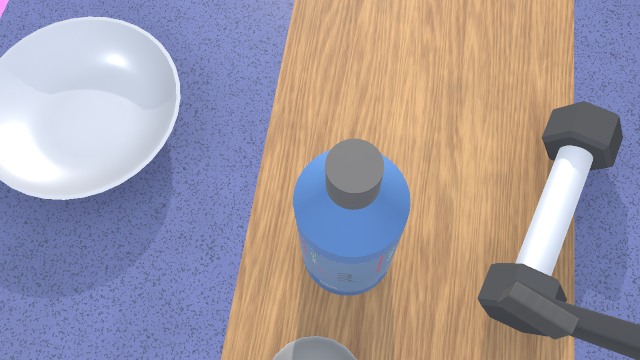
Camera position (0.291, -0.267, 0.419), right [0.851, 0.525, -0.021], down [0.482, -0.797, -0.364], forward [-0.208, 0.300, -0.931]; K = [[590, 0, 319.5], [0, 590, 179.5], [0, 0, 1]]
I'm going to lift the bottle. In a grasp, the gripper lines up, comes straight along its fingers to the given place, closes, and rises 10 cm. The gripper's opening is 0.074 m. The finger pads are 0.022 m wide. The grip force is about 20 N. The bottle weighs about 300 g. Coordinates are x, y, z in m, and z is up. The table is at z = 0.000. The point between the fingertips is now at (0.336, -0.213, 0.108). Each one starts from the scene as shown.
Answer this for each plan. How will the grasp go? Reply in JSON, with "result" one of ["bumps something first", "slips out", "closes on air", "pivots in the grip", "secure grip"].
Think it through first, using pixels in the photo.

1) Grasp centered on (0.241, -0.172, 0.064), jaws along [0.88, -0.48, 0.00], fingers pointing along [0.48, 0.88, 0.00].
Open fingertips: (314, 179) and (374, 277)
Their height above the table: 0.064 m
Way in: clear.
The fingers overlap it by 0.029 m from their tips.
Width at the pads: 0.063 m
Once gripped, the pads press on it about 10° from head-on.
Weight: about 300 g
Center of mass: (349, 224)
The pads can hold that.
Answer: {"result": "secure grip"}

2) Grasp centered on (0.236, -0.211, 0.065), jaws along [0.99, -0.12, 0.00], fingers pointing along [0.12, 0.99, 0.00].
Open fingertips: (258, 237) and (353, 312)
Their height above the table: 0.065 m
Way in: clear.
Between the pads: nothing. They close 0.009 m short of it.
Answer: {"result": "closes on air"}

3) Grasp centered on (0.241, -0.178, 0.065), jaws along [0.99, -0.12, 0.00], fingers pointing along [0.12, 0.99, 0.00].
Open fingertips: (293, 198) and (387, 270)
Their height above the table: 0.065 m
Way in: clear.
The fingers overlap it by 0.024 m from their tips.
Width at the pads: 0.061 m
Once gripped, the pads press on it about 20° from head-on.
Weight: about 300 g
Center of mass: (349, 224)
The pads can hold that.
Answer: {"result": "secure grip"}

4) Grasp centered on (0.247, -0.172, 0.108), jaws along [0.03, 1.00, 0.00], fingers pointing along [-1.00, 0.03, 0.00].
Open fingertips: (317, 263) and (389, 157)
Their height above the table: 0.108 m
Way in: clear.
The fingers overlap it by 0.029 m from their tips.
Width at the pads: 0.063 m
Once gripped, the pads press on it about 5° from head-on.
Weight: about 300 g
Center of mass: (349, 224)
The pads can hold that.
Answer: {"result": "secure grip"}
